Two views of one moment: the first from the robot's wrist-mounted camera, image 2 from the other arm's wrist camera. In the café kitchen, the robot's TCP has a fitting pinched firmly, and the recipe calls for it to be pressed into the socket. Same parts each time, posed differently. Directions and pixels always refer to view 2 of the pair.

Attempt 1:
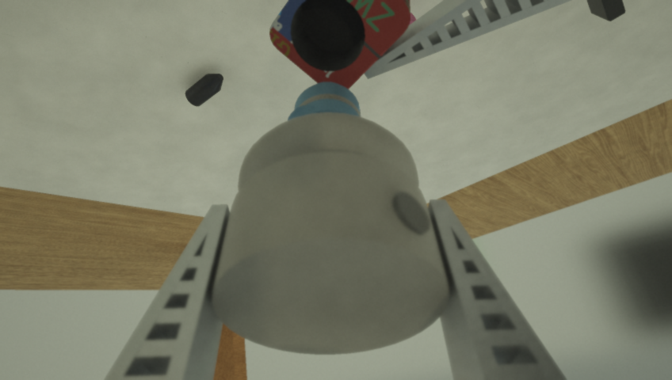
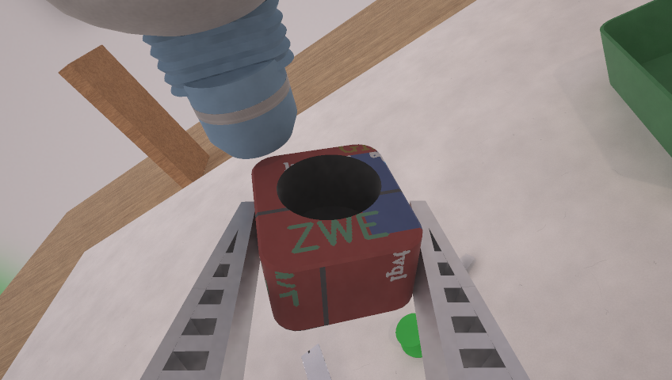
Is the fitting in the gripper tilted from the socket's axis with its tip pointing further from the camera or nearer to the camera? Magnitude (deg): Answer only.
Further, 3 degrees
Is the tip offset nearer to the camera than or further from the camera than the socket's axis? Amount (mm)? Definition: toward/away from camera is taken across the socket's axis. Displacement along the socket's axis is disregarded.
Further, 18.5 mm
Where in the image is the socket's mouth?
[329, 184]
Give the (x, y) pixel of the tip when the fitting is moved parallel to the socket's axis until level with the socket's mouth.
[261, 154]
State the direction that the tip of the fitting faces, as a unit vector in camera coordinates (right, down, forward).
[0.18, 0.70, 0.69]

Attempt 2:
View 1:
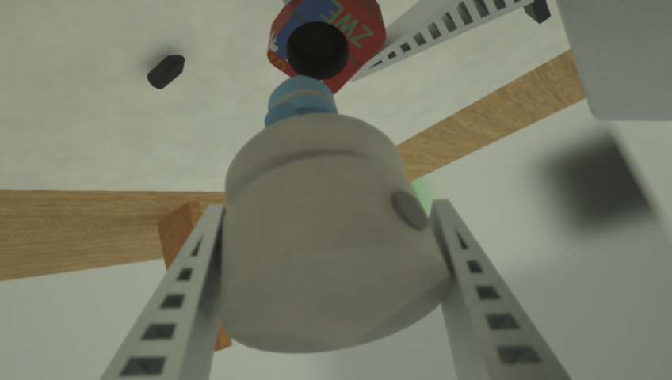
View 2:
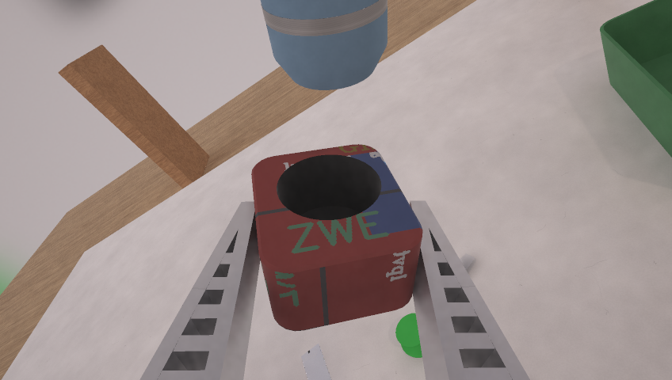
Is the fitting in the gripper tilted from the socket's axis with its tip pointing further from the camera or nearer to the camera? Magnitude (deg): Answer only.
Further, 6 degrees
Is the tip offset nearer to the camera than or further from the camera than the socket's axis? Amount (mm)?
Further, 7.7 mm
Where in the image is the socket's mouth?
[329, 184]
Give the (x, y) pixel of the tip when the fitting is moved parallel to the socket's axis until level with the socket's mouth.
[335, 167]
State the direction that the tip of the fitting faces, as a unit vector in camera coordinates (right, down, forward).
[0.10, 0.69, 0.71]
